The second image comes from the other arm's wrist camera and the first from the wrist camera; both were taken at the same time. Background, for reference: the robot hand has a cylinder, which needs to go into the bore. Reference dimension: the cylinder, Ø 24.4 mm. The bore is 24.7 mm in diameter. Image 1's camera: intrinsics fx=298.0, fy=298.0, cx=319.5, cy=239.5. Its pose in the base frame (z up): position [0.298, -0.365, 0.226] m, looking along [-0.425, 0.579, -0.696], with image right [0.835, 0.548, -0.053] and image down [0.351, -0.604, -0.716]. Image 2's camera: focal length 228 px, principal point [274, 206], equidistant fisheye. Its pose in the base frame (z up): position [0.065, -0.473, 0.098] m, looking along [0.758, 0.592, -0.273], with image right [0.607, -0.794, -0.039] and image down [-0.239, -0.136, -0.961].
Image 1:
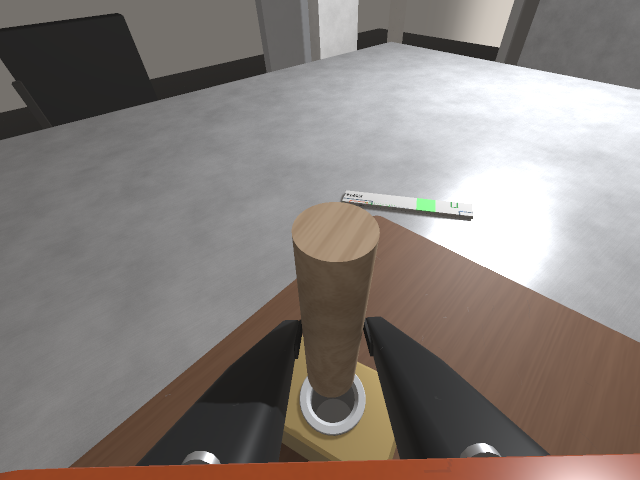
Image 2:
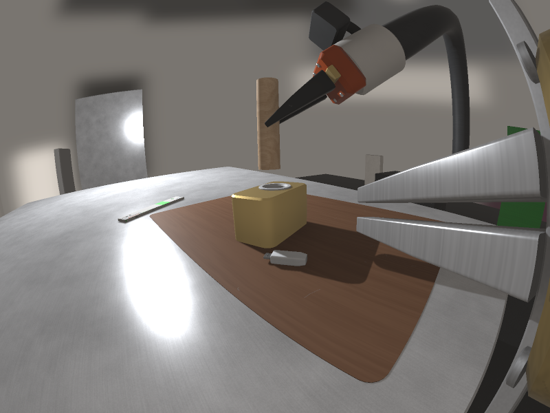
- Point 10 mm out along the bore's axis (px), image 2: [274, 177]
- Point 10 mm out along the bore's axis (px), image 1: [331, 389]
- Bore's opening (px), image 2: [274, 185]
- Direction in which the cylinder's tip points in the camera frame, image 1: [0.01, 0.71, 0.71]
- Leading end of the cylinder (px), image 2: [269, 168]
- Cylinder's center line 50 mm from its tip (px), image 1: [332, 322]
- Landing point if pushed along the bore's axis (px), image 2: [270, 185]
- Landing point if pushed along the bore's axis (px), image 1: [331, 386]
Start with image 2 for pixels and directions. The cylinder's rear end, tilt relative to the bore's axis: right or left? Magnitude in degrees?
Right, 1°
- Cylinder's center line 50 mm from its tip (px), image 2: [268, 124]
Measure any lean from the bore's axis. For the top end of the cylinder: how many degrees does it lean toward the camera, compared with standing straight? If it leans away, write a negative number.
-2°
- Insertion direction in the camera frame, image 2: [0.04, 0.96, 0.27]
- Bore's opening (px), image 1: [332, 396]
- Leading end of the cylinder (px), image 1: [330, 372]
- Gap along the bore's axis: 19.2 mm
